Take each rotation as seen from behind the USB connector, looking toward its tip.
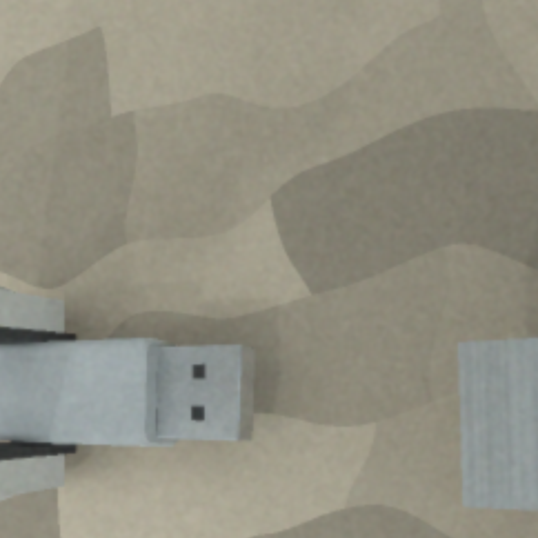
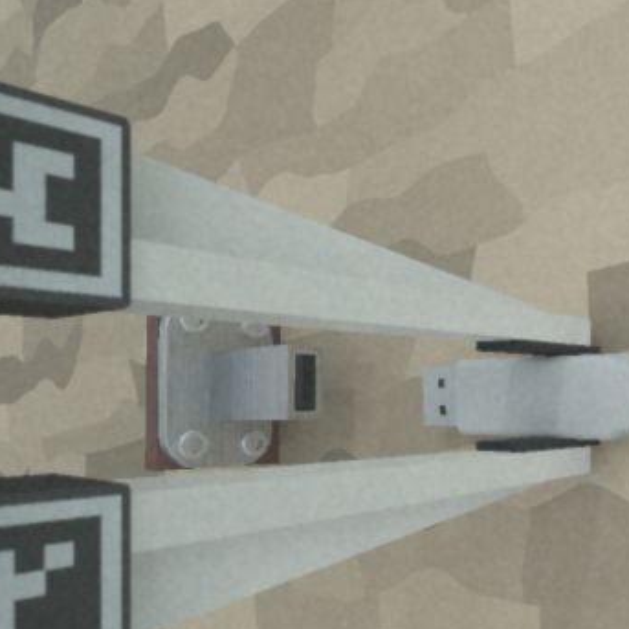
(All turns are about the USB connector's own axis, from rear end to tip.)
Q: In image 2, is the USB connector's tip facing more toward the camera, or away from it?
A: away

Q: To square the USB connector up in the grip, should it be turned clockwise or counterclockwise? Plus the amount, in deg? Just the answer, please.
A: 3 deg clockwise
